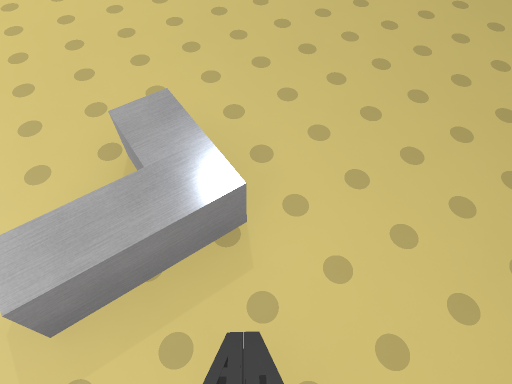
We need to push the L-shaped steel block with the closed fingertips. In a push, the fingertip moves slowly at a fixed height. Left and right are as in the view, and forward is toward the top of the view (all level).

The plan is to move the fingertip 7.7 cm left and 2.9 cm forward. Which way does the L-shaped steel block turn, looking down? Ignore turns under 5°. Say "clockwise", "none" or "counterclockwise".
clockwise
